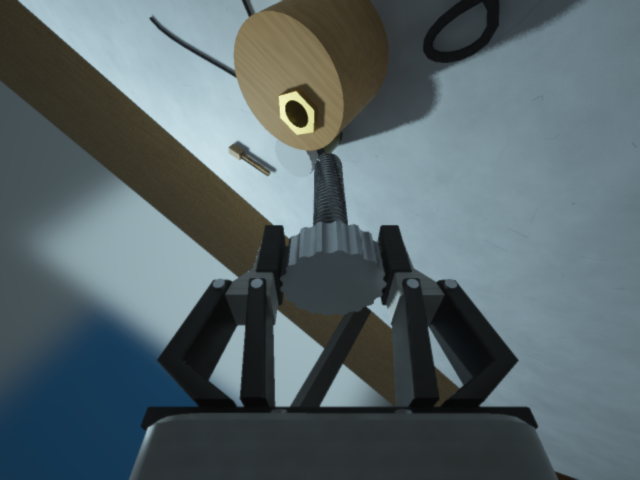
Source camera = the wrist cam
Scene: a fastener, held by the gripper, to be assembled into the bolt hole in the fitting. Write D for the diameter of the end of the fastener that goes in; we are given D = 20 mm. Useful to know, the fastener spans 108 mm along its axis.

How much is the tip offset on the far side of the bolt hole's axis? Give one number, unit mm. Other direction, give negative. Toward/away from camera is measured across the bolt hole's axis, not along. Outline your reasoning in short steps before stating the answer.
Tip at (328, 164), bolt hole at (296, 114)
Gap along the axis ≈ 16.9 mm
Pushed straight in, it lands at (339, 151)
Its miss has a component of 8.5 px nearer to the camera
Scale that way ≈ 0.97 px/mm
Offset = 8.5 / 0.97 = 8.8 mm
Answer: -8.8

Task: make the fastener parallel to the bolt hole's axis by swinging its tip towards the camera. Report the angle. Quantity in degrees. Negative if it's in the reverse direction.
+29
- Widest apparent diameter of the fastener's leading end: 25 px
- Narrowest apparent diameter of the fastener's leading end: 22 px
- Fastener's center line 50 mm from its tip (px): (329, 207)
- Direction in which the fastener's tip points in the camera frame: [0.00, -0.70, 0.72]
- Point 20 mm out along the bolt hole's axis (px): (280, 128)
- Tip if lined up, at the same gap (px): (282, 126)
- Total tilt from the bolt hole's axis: 33 degrees
